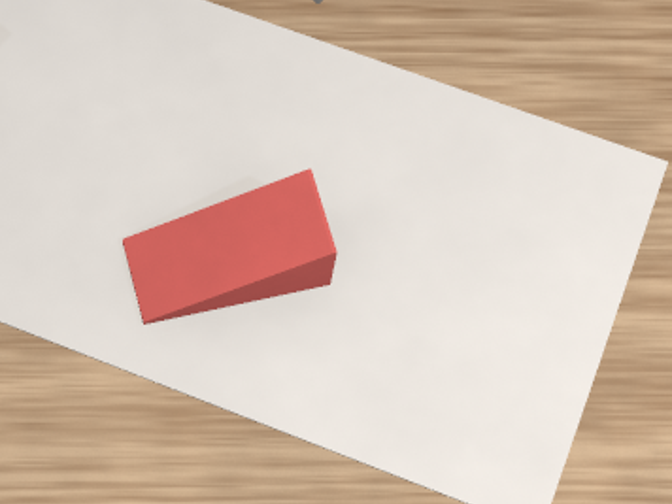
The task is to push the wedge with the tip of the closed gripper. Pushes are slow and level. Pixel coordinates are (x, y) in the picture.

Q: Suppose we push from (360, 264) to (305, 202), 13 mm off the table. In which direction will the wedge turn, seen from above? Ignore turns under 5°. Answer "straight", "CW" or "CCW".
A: CCW
